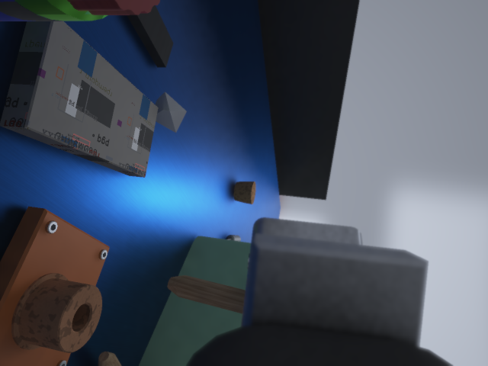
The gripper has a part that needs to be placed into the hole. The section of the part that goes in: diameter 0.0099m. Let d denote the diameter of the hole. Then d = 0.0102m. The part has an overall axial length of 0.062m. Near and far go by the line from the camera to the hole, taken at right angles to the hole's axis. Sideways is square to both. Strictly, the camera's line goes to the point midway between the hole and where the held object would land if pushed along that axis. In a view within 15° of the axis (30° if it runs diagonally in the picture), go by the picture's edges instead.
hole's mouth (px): x=82, y=318
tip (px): x=170, y=282
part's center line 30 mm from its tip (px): x=231, y=298
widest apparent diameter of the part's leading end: 12 px
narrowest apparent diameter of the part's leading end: 4 px
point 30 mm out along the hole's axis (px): x=153, y=332
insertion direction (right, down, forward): [-0.97, -0.10, 0.21]
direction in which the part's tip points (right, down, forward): [-0.96, -0.17, 0.21]
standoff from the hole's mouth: 21.7 mm
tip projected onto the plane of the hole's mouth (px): x=128, y=275

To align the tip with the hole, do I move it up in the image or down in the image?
down

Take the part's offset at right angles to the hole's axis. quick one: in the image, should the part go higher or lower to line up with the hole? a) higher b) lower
b

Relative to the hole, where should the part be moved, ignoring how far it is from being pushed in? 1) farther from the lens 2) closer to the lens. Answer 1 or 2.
2

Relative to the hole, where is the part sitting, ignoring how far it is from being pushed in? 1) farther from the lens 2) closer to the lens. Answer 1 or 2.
1

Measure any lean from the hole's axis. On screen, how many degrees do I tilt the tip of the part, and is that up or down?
3.9°, down

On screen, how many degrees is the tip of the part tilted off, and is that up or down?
3.9°, up
